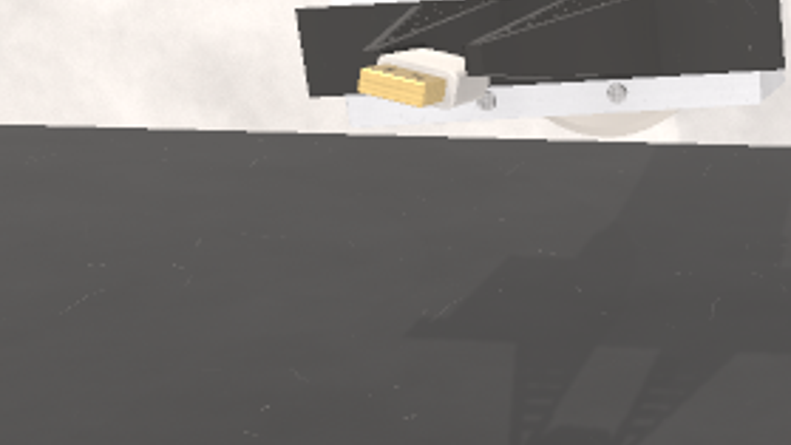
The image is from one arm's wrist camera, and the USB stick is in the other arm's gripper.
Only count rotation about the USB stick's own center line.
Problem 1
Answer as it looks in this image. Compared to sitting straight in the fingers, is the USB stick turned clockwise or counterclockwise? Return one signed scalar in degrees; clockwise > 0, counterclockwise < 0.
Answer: 17
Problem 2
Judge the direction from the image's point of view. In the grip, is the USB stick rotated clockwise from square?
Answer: yes
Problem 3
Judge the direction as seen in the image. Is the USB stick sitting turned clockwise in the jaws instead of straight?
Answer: yes
